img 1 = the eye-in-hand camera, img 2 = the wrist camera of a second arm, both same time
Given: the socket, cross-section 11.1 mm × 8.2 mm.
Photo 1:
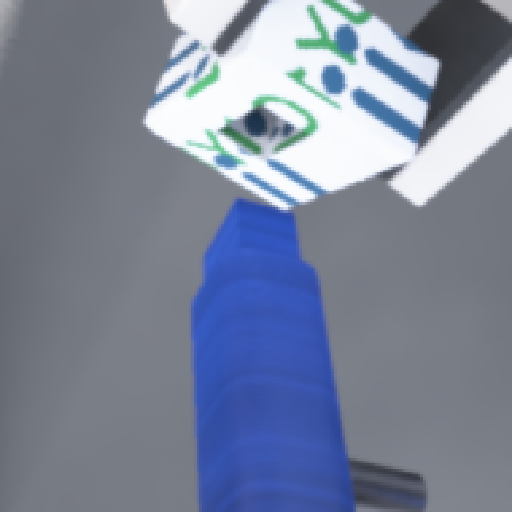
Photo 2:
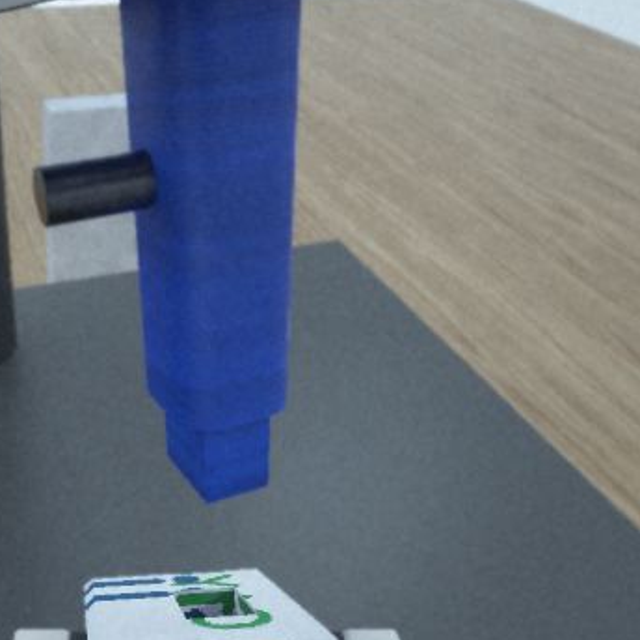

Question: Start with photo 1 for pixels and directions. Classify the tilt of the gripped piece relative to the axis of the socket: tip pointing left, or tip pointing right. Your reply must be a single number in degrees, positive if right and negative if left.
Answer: -16

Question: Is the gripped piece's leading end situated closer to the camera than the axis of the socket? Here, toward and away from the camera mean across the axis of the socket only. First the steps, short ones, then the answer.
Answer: Photo 1: tip at (247, 233), socket at (261, 134)
Photo 2: tip at (215, 472), socket at (211, 601)
Let g be the gap along the axis, d the offset away from photo 1's camera, and s the offset to the right in photo 1
s ≈ 2.3 mm
In photo 1 it looks 11.4 mm out along the axis: 0.86 g + 0.51 d - 0.01 s = 11.4
In photo 2 it looks 1.0 mm across the axis (right is positive): -0.61 d - 0.79 s = 1.0
Solving: g = 16.0 mm, d = -4.6 mm
Answer: Yes

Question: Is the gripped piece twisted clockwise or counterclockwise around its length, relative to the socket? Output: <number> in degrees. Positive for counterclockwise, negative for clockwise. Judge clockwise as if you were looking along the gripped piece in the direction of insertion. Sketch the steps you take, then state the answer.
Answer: Across its tip, its midline runs from (220, 226) to (273, 240)
Matched to the socket, that would run from (223, 221) to (270, 244)
So it's rolled about 13° counterclockwise
Answer: 13

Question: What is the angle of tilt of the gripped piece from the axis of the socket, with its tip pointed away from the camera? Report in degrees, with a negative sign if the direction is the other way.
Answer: 24

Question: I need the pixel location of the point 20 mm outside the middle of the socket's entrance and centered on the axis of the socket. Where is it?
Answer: (213, 271)

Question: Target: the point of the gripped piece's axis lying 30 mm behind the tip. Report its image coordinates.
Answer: (269, 455)

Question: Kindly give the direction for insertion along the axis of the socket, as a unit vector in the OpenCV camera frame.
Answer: [0.35, -0.87, 0.36]

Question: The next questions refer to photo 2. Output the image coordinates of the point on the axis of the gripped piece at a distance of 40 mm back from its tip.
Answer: (207, 50)

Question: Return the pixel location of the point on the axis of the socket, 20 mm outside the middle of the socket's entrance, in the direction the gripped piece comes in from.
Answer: (204, 433)

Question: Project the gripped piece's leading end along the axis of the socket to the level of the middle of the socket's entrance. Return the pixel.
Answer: (221, 615)

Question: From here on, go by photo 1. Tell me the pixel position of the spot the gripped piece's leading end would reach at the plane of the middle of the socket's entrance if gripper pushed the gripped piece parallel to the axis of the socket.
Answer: (285, 121)

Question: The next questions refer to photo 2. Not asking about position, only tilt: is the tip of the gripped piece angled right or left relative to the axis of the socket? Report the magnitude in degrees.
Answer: Left, 1°

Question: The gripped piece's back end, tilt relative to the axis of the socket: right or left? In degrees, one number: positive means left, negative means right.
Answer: -1
